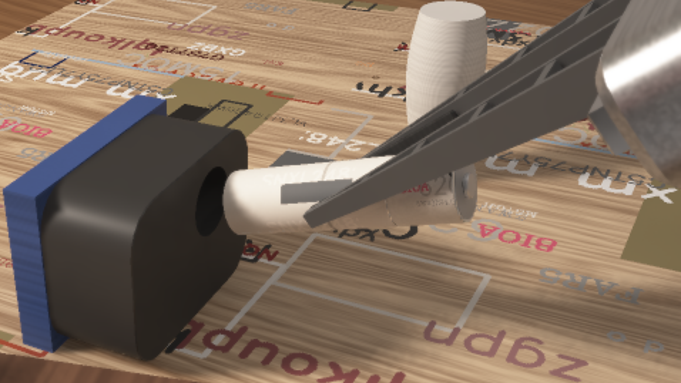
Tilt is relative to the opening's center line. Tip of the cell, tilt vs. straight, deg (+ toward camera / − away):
-9.5°
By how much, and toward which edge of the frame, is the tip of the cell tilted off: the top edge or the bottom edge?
14.5° toward the bottom edge
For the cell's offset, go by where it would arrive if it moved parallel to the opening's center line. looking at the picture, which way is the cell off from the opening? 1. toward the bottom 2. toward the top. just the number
2
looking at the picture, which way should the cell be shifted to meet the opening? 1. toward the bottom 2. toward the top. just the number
1
